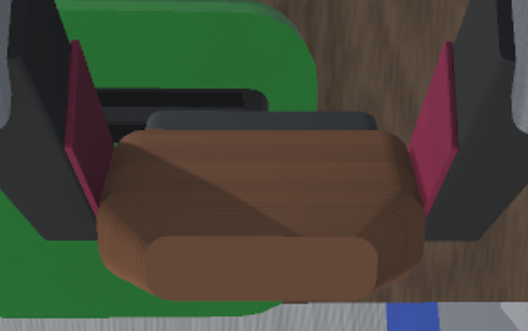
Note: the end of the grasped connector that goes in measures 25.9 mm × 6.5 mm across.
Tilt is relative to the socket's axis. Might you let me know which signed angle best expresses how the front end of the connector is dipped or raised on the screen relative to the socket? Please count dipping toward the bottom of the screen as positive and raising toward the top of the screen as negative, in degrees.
-9°
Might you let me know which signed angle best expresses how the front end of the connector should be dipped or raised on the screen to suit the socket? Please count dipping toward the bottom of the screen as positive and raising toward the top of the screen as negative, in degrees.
+9°
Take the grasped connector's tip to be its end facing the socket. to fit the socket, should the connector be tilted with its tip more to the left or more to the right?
left
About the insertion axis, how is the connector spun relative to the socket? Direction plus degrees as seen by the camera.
CCW 2°
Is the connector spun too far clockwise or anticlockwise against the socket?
anticlockwise
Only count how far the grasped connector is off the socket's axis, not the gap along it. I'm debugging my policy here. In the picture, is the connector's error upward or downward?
Upward
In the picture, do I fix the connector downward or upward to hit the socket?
Fix it downward in the picture.
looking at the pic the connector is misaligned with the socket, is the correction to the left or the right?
to the left
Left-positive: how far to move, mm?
11.1 mm
